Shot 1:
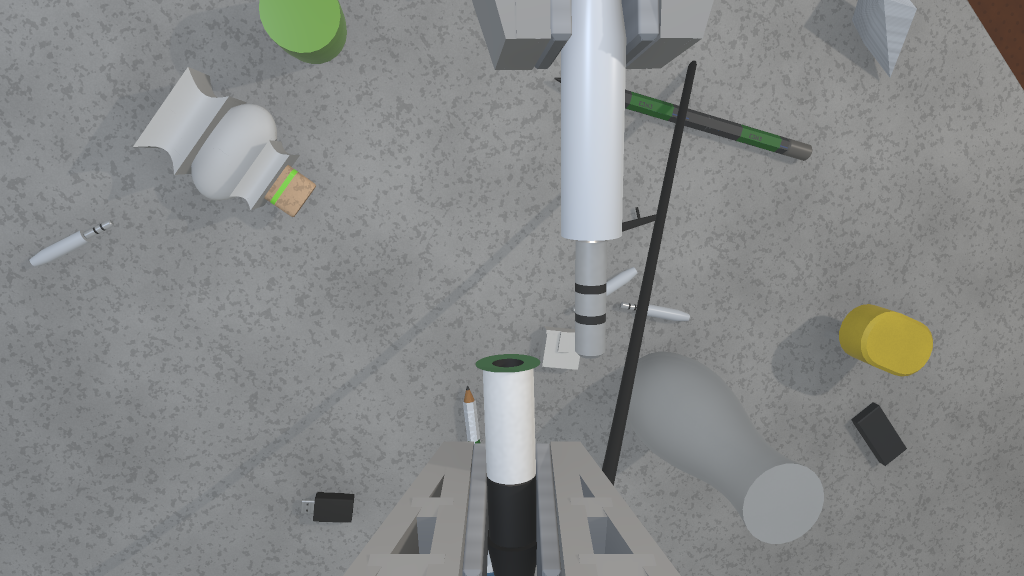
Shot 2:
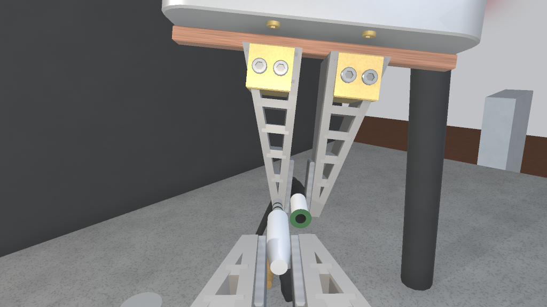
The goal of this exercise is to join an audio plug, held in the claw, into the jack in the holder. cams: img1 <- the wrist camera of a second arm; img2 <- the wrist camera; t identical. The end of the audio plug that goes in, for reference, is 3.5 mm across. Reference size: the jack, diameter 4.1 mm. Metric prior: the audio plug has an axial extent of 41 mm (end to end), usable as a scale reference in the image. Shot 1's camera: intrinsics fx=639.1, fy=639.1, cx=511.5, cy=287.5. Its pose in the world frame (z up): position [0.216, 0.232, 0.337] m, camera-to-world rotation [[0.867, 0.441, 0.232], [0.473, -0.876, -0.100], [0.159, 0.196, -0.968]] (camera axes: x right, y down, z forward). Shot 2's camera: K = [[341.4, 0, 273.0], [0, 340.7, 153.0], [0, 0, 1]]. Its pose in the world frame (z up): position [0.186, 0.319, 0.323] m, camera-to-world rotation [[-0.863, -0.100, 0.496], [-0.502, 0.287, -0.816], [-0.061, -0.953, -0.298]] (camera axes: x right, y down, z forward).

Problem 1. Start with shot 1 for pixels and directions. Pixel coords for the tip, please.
(590, 354)

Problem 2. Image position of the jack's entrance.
(507, 363)

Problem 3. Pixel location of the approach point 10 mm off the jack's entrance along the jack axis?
(505, 286)

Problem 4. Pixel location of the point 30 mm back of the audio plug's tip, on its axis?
(592, 83)

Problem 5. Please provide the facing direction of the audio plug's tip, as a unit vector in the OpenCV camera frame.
[0.02, 0.97, 0.25]

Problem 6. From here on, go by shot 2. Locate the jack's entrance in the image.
(300, 218)

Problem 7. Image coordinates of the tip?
(277, 202)

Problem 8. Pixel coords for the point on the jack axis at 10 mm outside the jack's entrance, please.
(302, 233)

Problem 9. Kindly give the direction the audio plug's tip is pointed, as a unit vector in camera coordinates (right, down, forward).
[0.00, -0.25, 0.97]

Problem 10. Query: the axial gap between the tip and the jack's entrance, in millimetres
2.9 mm

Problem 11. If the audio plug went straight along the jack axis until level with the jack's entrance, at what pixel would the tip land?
(277, 198)

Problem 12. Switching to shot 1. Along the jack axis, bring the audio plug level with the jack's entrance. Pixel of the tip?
(590, 379)

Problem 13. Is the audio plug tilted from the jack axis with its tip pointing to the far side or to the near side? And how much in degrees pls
Far side, 5°

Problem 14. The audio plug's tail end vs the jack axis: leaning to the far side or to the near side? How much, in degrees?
Near side, 5°

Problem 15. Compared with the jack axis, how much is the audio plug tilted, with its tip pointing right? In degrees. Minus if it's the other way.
-1

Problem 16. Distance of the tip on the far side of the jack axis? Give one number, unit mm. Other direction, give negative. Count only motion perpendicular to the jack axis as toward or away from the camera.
-7.1

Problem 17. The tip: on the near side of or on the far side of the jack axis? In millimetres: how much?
Near side, 7.1 mm

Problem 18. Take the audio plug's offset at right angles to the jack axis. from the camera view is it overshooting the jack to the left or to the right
to the right

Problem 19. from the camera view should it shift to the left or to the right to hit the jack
to the left
